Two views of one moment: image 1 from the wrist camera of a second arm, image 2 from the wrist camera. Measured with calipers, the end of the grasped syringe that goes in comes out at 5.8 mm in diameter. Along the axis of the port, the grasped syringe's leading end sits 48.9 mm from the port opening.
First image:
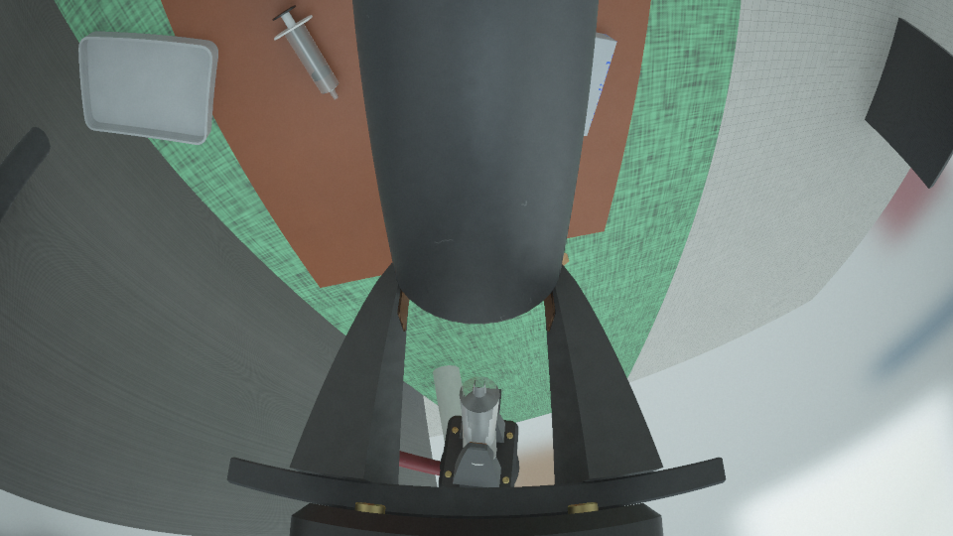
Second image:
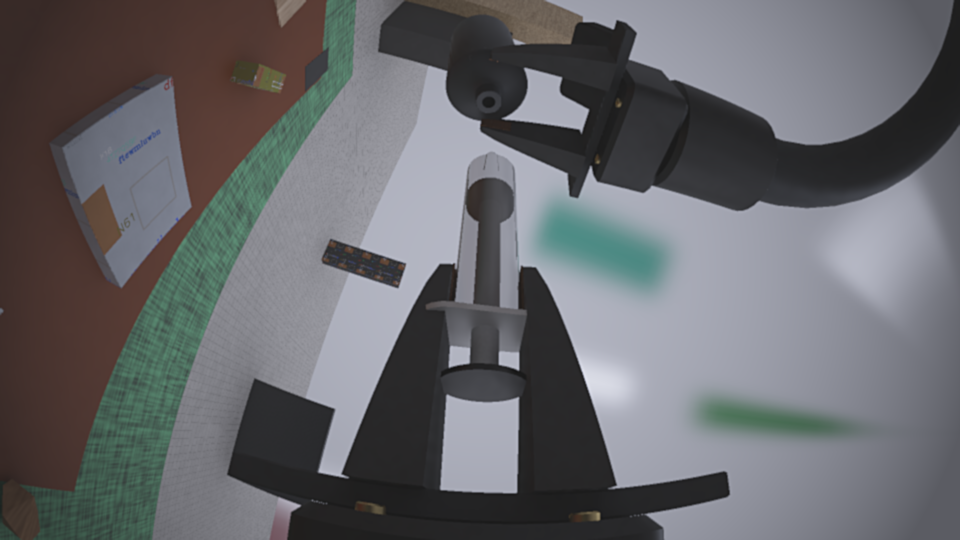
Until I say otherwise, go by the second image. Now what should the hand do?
Tilt the grasped syringe's tail end 4° right, pivoting on its tip. Move the grasped syringe 1 mm right. Then slide it straight in.
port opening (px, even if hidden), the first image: (477, 307)
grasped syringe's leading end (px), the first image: (479, 383)
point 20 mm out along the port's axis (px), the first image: (477, 345)
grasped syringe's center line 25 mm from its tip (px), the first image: (479, 405)
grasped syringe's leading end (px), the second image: (491, 156)
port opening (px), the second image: (488, 102)
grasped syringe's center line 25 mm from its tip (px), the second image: (490, 196)
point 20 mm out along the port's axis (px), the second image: (490, 120)
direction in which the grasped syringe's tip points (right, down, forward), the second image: [0.04, -0.78, 0.63]
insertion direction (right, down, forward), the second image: [-0.03, -0.78, 0.62]
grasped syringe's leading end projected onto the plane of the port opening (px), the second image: (486, 103)
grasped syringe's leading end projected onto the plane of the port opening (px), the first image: (479, 305)
